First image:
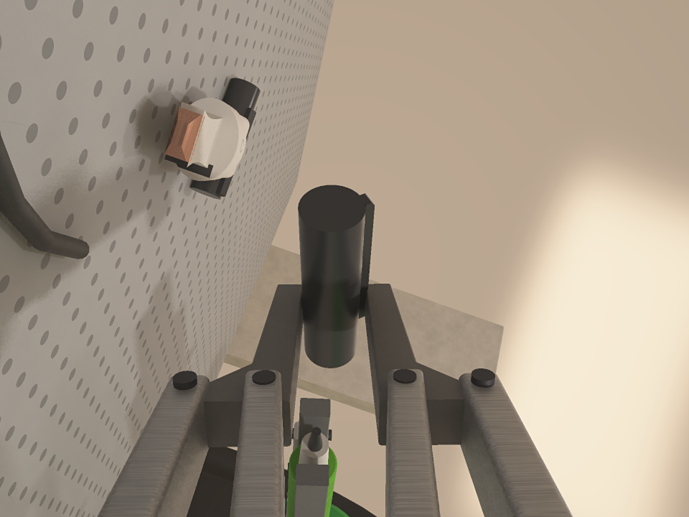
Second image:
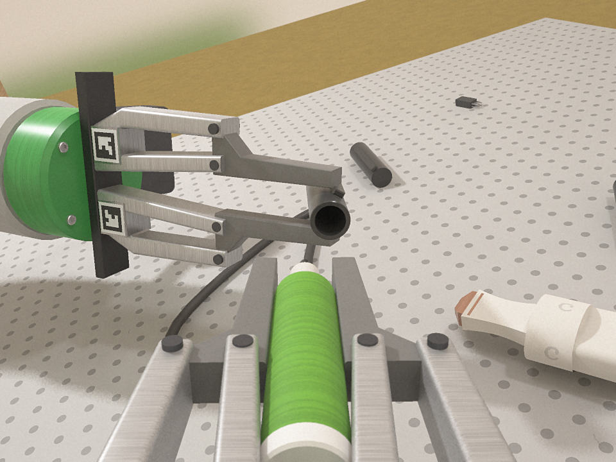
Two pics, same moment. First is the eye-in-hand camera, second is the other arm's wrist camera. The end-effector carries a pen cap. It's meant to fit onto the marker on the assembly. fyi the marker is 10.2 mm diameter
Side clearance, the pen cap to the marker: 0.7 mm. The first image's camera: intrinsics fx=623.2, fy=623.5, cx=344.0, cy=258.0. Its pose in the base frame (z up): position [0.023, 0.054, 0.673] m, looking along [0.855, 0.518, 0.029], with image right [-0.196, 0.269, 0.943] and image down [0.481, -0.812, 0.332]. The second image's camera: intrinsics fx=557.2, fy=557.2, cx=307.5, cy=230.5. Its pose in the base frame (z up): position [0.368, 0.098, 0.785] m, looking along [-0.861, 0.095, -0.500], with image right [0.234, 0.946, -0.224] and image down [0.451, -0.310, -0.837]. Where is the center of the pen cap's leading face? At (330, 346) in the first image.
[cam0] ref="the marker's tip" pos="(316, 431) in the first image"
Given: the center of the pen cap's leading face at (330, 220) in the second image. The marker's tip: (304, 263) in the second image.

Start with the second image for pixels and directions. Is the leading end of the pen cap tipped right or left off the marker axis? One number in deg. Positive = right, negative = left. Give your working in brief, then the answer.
Leading end at (330, 220)
50 mm back along its center line: (322, 190)
If it were straight, that would be at (325, 183)
The difference has a component of 2.7 px left
At about 2.2 px/mm, that's 2.7 / 2.2 = 1.2 mm
Its rear end leans asin(1.2 / 50) = 1° that way, so its leading end points right
Answer: 1
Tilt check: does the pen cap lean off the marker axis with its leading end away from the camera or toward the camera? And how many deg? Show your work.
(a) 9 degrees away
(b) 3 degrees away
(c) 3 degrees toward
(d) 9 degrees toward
Leading end at (330, 220)
50 mm back along its center line: (322, 190)
If it were straight, that would be at (325, 183)
The difference has a component of 6.0 px away from the camera
At about 2.12 px/mm, that's 6.0 / 2.12 = 2.8 mm
Its rear end leans asin(2.8 / 50) = 3° that way, so its leading end points toward the camera
Answer: c
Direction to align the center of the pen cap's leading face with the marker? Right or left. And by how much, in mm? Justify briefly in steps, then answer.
Leading end at (330, 220), marker at (304, 263)
Gap along the axis ≈ 33.6 mm
Pushed straight on, it lands at (335, 256)
Its miss has a component of 30.9 px right
Scale that way ≈ 3.18 px/mm
Offset = 30.9 / 3.18 = 9.7 mm
Answer: 9.7 mm left
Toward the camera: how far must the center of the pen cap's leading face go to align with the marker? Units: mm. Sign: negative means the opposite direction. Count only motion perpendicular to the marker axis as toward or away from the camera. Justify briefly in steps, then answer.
The second image: leading end at (330, 220), marker at (304, 263)
The first image: leading end at (330, 346), marker at (316, 431)
Let g be the gap along the axis, d the offset away from the second image's camera, and s the offset to the right in the second image
s ≈ 9.7 mm
In the second image it looks 15.8 mm out along the axis: 0.41 g - 0.91 d + 0.06 s = 15.8
In the first image it looks 24.0 mm out along the axis: 0.46 g + 0.01 d + 0.89 s = 24.0
Solving: g = 33.4 mm, d = -1.7 mm
Answer: -1.7
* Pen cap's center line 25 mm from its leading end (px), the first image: (331, 292)
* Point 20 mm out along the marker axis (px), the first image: (319, 399)
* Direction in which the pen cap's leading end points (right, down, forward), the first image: [-0.02, 0.66, 0.75]
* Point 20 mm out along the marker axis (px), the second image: (304, 240)
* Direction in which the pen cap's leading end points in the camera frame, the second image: [0.03, 0.30, -0.95]
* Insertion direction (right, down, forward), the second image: [0.01, 0.35, -0.94]
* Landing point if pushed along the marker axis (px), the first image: (324, 404)
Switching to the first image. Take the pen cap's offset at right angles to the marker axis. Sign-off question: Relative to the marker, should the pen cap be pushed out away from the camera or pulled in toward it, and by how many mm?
In toward the camera, 9.7 mm
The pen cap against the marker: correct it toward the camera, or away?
toward the camera
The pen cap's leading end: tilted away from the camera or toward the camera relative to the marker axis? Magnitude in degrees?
1 degree away
